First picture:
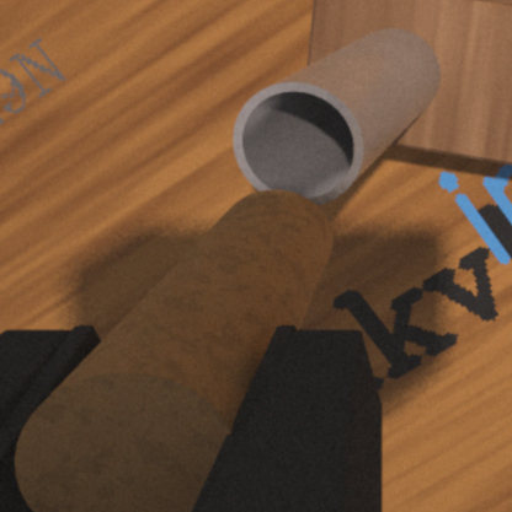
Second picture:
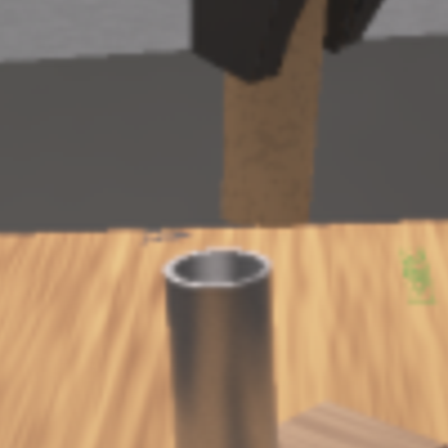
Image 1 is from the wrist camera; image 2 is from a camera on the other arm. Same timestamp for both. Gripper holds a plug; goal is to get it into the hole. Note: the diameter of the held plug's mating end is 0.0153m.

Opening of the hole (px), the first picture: (298, 145)
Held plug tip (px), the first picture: (275, 240)
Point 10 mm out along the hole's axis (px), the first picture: (265, 169)
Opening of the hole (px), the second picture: (217, 267)
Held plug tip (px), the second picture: (265, 219)
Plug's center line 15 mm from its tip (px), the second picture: (269, 128)
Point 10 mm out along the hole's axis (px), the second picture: (215, 211)
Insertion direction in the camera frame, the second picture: [0.05, 0.95, 0.30]
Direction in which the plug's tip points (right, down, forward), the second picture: [-0.05, 0.98, 0.18]
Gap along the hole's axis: 1.00 cm
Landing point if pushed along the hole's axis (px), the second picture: (267, 276)
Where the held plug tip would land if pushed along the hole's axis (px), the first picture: (306, 210)

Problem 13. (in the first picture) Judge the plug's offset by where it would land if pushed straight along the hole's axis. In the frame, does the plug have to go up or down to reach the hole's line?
It has to go up in the frame.

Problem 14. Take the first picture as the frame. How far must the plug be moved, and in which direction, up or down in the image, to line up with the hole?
9.8 mm up

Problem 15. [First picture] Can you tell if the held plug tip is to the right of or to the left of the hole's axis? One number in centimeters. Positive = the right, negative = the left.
0.04

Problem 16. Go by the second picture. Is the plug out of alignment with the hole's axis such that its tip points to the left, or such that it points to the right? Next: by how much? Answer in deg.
5 degrees left

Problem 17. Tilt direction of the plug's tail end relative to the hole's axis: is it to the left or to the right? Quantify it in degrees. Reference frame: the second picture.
5 degrees right

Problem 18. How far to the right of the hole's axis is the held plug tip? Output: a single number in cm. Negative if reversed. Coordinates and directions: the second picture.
0.83
